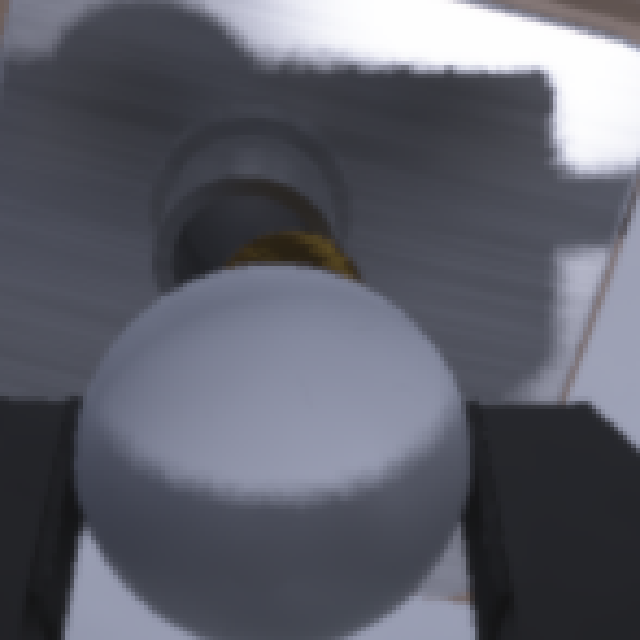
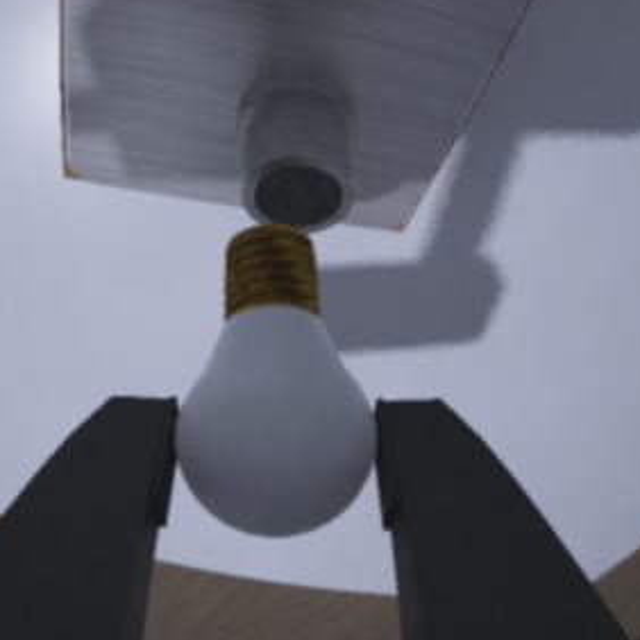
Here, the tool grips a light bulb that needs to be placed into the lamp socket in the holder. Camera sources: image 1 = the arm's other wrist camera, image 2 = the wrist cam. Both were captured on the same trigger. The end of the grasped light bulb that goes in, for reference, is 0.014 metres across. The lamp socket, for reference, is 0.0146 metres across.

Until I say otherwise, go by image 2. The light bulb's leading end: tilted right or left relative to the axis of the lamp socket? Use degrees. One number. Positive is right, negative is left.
-2
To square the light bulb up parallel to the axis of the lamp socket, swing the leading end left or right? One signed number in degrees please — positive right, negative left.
2
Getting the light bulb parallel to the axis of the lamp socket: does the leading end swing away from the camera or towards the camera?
away
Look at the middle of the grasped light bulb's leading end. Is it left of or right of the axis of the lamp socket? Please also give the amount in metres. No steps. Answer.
left, 0.0044 m
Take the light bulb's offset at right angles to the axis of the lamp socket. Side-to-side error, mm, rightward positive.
-4.4 mm
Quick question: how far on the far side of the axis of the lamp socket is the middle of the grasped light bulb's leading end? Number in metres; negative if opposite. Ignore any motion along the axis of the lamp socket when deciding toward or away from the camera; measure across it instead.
0.0006
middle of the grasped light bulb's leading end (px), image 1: [290, 300]
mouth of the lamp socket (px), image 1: [245, 264]
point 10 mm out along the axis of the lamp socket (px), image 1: [241, 306]
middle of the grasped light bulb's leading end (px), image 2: [270, 249]
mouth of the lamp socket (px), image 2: [298, 198]
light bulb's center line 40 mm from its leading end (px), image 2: [278, 518]
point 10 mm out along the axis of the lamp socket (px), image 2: [299, 245]
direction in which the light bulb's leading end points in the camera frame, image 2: [-0.03, -0.79, 0.61]
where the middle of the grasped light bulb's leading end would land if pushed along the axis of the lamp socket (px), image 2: [271, 200]
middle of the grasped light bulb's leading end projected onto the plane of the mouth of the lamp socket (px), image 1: [290, 259]
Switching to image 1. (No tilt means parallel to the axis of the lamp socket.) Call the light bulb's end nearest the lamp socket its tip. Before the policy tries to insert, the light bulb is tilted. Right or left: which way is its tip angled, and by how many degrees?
Right, 3 degrees
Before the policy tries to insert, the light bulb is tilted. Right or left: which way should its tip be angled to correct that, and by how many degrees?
Left, 3 degrees
